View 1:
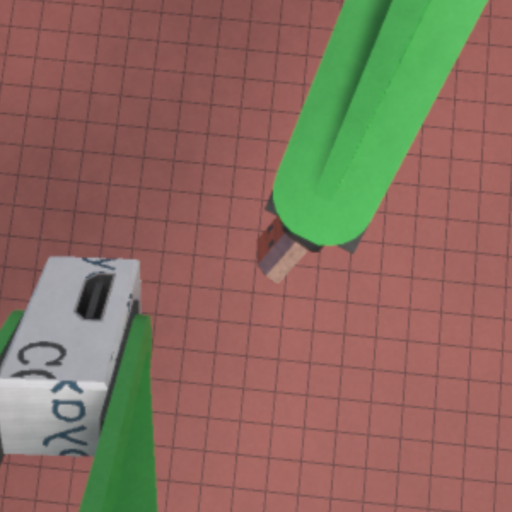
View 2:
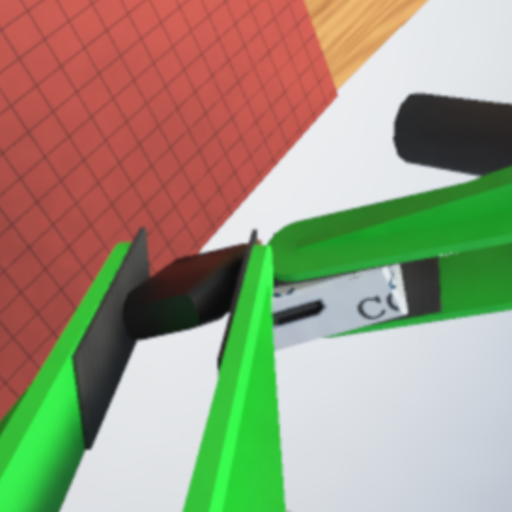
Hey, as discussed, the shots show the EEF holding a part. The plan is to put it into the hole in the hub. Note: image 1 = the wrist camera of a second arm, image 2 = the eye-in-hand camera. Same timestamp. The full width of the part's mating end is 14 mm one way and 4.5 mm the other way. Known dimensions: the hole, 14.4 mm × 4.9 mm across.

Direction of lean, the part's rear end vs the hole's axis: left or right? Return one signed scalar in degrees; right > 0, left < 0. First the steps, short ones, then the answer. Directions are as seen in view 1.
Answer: Tip at (266, 259)
10 mm back along its center line: (300, 219)
If it were straight, that would be at (269, 211)
The difference has a component of 32.0 px right
At about 5.59 px/mm, that's 32.0 / 5.59 = 5.7 mm
Its rear end leans asin(5.7 / 10) = 35° that way, so its tip points left
Answer: 35

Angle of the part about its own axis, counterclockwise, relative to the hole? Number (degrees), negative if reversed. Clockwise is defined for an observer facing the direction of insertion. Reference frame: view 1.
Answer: -2

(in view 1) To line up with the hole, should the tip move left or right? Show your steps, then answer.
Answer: Tip at (266, 259), hole at (94, 295)
Gap along the axis ≈ 8.7 mm
Pushed straight in, it lands at (263, 298)
Its miss has a component of 169.6 px right
Scale that way ≈ 5.33 px/mm
Offset = 169.6 / 5.33 = 31.8 mm
Answer: Left
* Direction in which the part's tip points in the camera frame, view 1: [-0.59, 0.73, 0.35]
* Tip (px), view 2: (231, 257)
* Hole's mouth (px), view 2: (294, 314)
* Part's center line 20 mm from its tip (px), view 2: (195, 288)
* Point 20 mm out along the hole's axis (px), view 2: (297, 389)
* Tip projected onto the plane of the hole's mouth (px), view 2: (233, 225)

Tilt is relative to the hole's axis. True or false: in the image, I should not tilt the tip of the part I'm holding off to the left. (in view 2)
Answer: False

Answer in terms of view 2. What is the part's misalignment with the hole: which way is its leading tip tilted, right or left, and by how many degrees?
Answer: Right, 16 degrees
